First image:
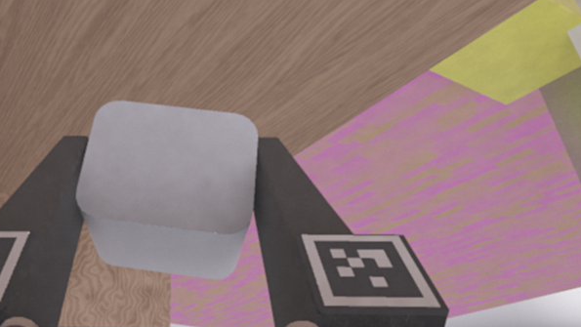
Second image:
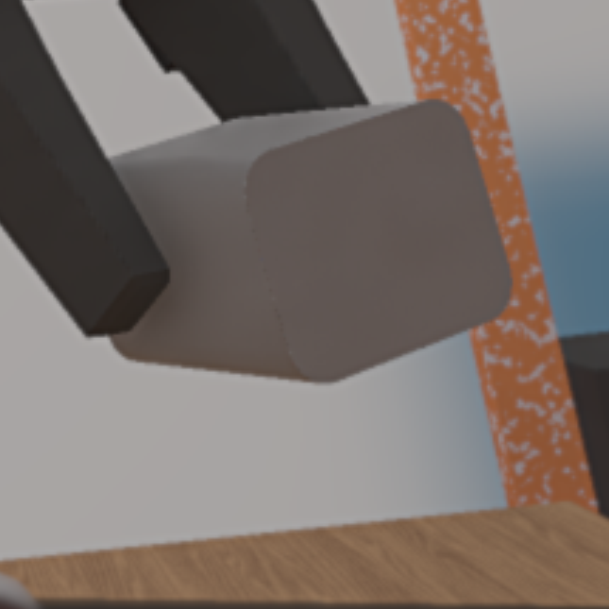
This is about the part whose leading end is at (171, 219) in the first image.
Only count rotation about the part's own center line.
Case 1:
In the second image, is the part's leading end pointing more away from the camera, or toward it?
toward

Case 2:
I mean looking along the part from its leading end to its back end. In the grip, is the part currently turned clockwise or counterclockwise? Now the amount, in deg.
counterclockwise, 7°

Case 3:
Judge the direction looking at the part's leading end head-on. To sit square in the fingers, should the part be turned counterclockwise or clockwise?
clockwise

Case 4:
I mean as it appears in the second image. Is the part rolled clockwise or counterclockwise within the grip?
counterclockwise

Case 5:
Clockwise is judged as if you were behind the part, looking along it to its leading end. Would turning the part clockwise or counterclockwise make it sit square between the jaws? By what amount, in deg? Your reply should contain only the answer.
counterclockwise, 7°
